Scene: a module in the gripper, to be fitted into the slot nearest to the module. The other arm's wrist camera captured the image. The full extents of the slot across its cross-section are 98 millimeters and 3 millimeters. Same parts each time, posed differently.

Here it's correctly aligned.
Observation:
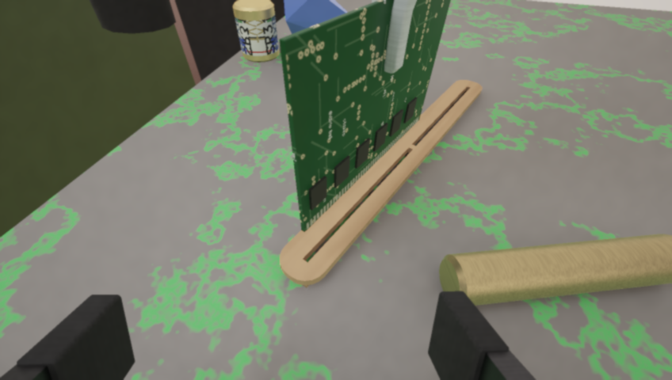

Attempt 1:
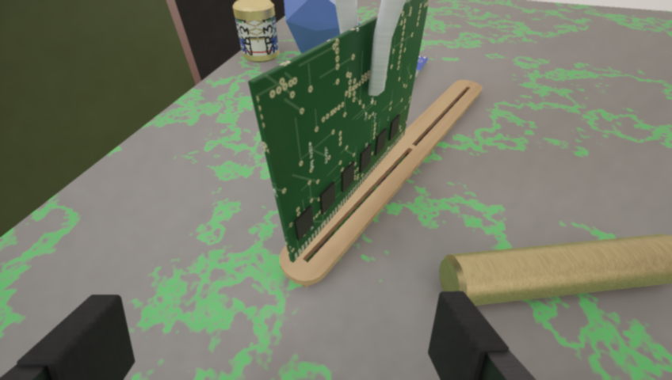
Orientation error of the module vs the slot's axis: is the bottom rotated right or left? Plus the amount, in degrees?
right, 2°

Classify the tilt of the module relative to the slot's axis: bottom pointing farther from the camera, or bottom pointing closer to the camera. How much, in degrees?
closer, 1°

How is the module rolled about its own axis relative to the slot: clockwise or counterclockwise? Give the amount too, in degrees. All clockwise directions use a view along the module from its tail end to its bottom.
counterclockwise, 3°

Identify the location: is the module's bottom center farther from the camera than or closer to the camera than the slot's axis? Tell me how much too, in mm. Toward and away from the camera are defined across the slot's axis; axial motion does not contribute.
closer, 9.2 mm

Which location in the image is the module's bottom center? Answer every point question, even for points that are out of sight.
(359,185)

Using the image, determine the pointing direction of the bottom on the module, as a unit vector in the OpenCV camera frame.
[0.02, 0.70, 0.71]

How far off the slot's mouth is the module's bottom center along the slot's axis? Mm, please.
14.9 mm

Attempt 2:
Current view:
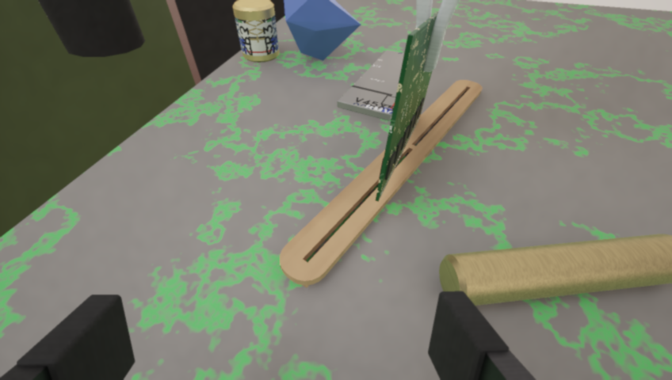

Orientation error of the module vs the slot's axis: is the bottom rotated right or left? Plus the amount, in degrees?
left, 1°

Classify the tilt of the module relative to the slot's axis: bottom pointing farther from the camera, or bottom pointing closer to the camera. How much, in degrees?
closer, 7°

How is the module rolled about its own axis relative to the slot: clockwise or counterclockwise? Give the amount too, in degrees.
counterclockwise, 13°

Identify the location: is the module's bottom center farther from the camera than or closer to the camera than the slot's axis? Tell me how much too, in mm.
farther, 32.1 mm

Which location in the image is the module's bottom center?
(401,151)

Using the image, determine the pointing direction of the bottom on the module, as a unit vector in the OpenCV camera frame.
[-0.06, 0.76, 0.64]

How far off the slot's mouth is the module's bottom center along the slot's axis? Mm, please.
6.3 mm

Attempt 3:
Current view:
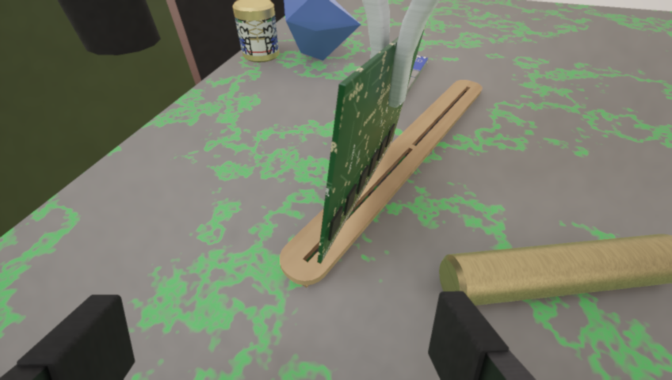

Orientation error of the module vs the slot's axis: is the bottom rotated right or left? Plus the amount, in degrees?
left, 5°

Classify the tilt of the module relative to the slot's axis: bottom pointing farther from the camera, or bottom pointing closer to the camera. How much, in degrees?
closer, 5°

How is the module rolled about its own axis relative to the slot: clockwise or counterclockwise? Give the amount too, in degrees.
counterclockwise, 13°

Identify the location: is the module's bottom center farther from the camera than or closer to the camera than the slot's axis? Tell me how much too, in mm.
closer, 4.8 mm

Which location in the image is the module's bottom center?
(363,188)

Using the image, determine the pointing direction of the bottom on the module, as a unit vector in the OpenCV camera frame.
[-0.11, 0.73, 0.68]

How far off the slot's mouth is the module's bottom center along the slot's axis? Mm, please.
8.6 mm

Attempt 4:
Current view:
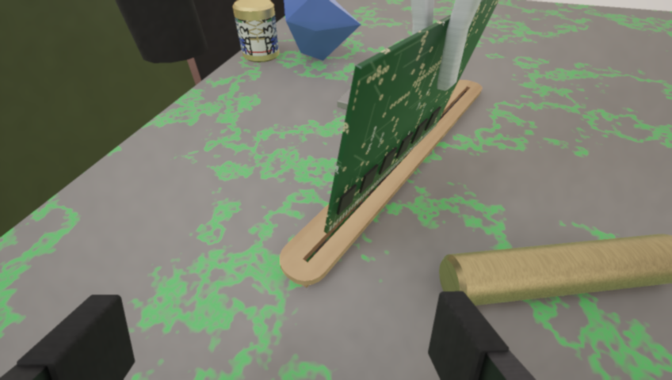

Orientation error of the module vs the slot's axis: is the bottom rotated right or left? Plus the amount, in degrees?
left, 7°

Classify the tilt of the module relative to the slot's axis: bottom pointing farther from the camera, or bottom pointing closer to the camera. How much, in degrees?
farther, 3°

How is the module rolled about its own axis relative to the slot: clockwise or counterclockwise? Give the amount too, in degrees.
clockwise, 2°

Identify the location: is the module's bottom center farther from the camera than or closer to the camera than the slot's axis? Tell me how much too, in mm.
farther, 2.7 mm

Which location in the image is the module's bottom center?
(390,169)

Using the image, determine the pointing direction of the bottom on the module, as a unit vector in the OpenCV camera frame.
[-0.12, 0.62, 0.78]

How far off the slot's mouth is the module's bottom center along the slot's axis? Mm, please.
16.8 mm

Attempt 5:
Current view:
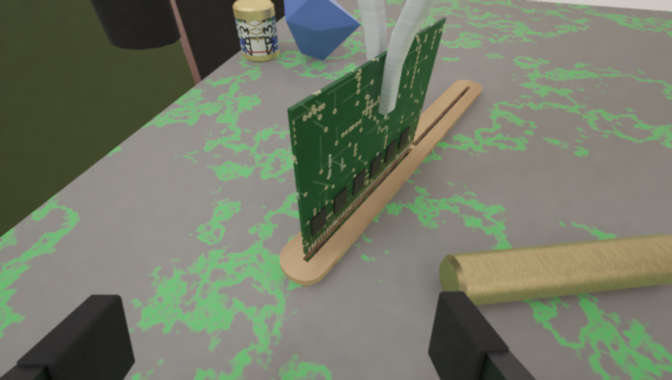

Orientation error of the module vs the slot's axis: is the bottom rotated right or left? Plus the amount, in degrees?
0°

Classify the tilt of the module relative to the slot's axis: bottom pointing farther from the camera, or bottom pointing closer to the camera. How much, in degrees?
0°

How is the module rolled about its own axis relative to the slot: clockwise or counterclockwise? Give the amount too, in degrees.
0°

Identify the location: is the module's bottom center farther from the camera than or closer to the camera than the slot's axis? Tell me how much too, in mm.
closer, 0.2 mm

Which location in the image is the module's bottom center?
(368,188)

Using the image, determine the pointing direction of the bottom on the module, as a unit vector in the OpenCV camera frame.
[-0.02, 0.68, 0.73]

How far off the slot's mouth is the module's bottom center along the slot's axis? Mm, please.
4.2 mm

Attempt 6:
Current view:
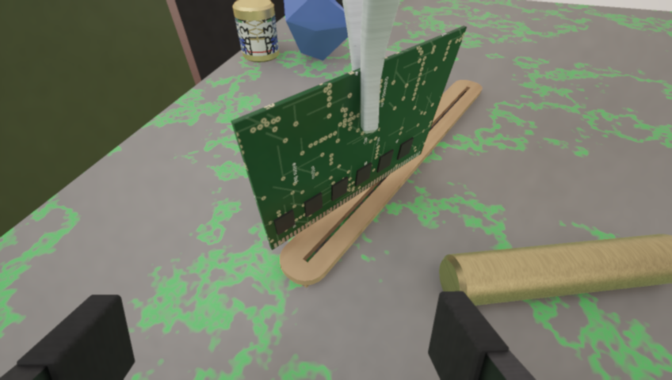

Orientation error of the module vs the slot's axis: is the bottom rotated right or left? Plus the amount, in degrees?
left, 2°

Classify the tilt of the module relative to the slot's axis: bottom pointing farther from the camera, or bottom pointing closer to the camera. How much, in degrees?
farther, 5°

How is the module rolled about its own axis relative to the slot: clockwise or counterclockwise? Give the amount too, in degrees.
clockwise, 14°

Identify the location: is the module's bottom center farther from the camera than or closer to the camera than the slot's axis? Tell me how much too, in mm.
closer, 5.4 mm

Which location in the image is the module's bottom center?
(355,194)

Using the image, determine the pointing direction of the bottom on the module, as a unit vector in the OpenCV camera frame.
[-0.03, 0.62, 0.79]

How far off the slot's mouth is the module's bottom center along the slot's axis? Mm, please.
4.3 mm

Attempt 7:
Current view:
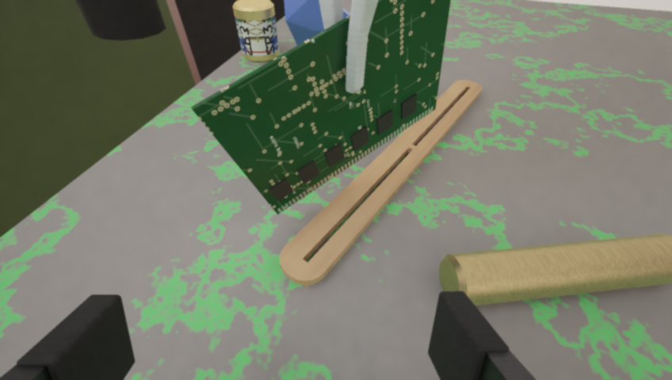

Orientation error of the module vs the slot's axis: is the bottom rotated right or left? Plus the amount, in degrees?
right, 10°

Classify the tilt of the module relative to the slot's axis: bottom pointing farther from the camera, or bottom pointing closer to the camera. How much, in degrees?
farther, 14°

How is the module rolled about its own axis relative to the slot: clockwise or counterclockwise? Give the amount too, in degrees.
clockwise, 21°

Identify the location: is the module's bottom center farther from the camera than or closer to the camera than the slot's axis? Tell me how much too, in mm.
farther, 8.3 mm

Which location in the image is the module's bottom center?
(359,158)

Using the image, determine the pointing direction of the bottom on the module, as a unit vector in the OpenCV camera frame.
[0.19, 0.50, 0.85]

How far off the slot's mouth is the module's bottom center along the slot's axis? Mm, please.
15.9 mm
